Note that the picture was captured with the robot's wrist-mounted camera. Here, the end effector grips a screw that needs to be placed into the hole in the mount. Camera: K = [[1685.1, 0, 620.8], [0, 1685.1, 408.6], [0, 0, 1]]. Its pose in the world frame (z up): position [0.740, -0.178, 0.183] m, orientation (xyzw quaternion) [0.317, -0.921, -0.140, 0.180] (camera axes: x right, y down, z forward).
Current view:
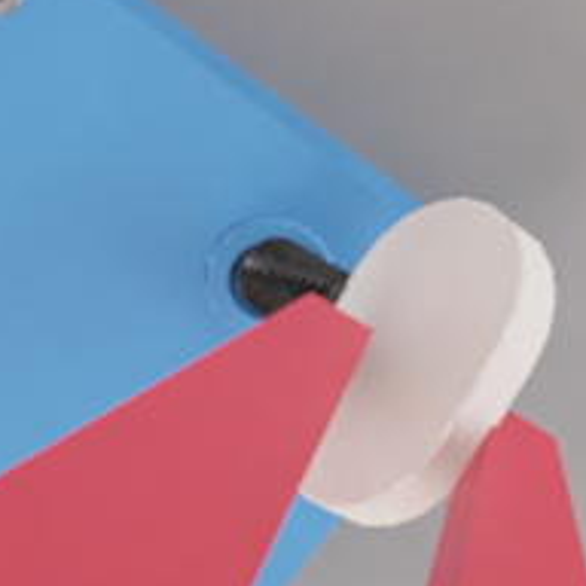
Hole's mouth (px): [271, 281]
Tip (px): [269, 272]
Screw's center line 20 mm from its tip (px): [385, 343]
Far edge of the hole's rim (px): [278, 321]
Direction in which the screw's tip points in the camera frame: [-0.67, -0.38, 0.64]
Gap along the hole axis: 2 mm
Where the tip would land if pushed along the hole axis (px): [268, 266]

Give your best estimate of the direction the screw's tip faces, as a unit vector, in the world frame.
[0.42, 0.23, -0.88]

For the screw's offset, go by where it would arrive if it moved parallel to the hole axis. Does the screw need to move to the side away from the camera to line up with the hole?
Yes

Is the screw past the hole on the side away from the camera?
No

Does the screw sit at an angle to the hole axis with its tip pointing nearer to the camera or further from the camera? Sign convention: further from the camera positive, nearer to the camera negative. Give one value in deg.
-10

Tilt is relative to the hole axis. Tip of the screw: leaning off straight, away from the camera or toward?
Toward

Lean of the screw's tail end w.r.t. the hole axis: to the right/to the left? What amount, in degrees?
27° right

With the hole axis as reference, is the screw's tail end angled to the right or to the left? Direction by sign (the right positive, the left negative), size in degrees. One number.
27

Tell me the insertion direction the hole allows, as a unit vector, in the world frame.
[0.00, 0.00, -1.00]

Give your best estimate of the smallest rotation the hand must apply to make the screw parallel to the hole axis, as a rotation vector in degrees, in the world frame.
[-14, 25, 0]
